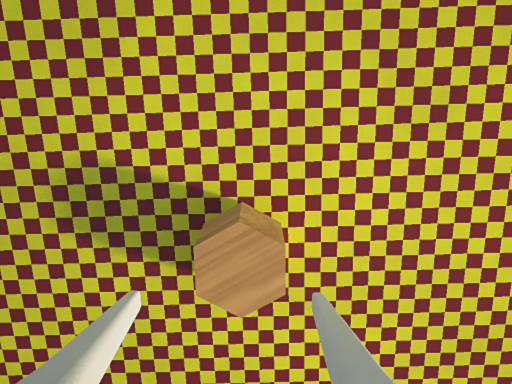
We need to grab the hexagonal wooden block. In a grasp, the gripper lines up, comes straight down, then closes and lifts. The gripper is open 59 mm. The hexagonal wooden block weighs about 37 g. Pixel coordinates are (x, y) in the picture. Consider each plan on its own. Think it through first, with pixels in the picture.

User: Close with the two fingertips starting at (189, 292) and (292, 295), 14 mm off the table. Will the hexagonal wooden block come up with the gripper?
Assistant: Way in: clear.
The fingers overlap it by 22 mm from their tips.
They meet a corner or a slope.
That's too steep for friction to hold.
Answer: No.

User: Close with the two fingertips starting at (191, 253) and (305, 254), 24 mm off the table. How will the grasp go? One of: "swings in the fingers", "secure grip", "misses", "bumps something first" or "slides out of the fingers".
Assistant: Way in: clear.
The fingers overlap it by 12 mm from their tips.
Width at the pads: 44 mm
Once gripped, the pads press on it head-on.
Weight: about 37 g
Center of mass: (241, 256), 4 mm horizontally from the middle of where it's gripped
The pads can hold that.
Answer: secure grip

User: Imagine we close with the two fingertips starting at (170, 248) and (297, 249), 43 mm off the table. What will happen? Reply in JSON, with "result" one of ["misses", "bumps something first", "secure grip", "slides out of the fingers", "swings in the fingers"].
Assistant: Way in: clear.
Between the pads: nothing. They close 7 mm short of it.
Answer: {"result": "misses"}

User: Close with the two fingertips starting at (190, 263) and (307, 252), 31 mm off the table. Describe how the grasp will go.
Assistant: Way in: clear.
The fingers overlap it by 5 mm from their tips.
Width at the pads: 45 mm
Once gripped, the pads press on it about 5° from head-on.
Weight: about 37 g
Center of mass: (241, 256), 5 mm horizontally from the middle of where it's gripped
The pads can hold that.
Answer: It's held firmly, and lifts cleanly.

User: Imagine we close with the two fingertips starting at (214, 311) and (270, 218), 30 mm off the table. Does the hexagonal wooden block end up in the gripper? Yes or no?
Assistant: Way in: clear.
The fingers overlap it by 6 mm from their tips.
Width at the pads: 44 mm
Once gripped, the pads press on it head-on.
Weight: about 37 g
Center of mass: (241, 256), 1 mm horizontally from the middle of where it's gripped
The pads can hold that.
Answer: Yes

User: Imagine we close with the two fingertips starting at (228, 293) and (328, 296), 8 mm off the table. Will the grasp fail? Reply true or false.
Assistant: Way in: clear.
The fingers overlap it by 28 mm from their tips.
They only catch its edge, so the first finger pushes it aside.
Answer: true
